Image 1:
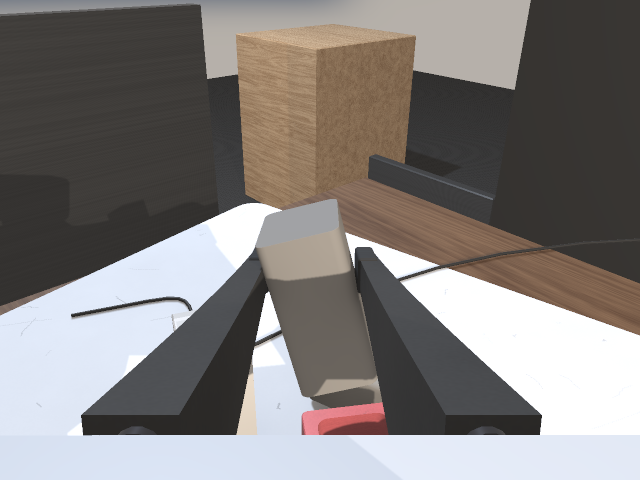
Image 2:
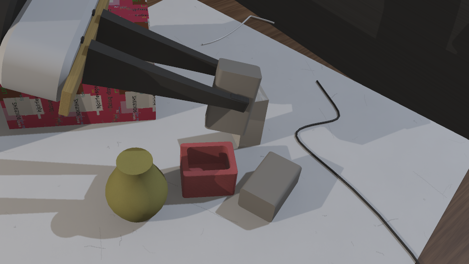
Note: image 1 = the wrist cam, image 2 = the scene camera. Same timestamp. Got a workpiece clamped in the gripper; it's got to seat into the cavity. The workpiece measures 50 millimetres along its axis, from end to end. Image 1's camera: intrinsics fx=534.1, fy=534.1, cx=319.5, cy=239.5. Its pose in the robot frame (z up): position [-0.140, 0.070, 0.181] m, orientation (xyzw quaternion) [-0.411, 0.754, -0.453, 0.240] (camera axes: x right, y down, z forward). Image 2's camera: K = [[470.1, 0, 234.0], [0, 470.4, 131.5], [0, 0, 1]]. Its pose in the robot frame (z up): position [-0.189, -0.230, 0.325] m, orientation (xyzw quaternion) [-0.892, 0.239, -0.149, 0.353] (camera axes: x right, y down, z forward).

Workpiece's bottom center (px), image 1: (338, 361)
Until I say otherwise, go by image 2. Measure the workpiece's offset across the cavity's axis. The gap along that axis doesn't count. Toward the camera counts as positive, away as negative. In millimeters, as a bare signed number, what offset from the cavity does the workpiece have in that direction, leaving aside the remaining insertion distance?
-9.1
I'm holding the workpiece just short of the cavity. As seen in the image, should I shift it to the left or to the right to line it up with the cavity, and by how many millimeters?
To the left, 10.4 mm
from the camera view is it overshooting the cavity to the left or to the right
to the right
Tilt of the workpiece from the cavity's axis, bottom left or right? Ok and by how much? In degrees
8° left
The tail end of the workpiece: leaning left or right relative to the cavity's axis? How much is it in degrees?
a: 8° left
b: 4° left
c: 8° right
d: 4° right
c
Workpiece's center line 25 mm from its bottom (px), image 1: (319, 295)
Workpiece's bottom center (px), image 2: (224, 124)
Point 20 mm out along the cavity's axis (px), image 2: (210, 141)
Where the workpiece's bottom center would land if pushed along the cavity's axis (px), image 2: (221, 151)
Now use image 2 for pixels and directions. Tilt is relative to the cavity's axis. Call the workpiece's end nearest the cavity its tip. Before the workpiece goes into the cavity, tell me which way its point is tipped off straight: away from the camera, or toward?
Toward
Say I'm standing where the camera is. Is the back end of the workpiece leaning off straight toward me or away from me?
Away
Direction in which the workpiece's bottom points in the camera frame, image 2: [-0.24, 0.84, 0.49]
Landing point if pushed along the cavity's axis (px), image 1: (336, 429)
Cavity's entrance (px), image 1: (362, 454)
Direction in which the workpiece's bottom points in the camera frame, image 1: [0.25, 0.91, 0.33]
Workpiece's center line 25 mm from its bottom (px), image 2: (232, 97)
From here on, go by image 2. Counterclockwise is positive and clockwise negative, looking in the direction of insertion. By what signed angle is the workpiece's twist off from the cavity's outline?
-9°
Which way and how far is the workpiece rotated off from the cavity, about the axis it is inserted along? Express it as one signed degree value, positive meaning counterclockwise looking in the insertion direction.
-9°
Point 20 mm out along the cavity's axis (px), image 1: (365, 411)
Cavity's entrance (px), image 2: (208, 158)
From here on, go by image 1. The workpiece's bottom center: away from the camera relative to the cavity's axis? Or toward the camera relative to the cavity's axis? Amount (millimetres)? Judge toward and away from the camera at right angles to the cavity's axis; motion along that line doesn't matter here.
9.8 mm away
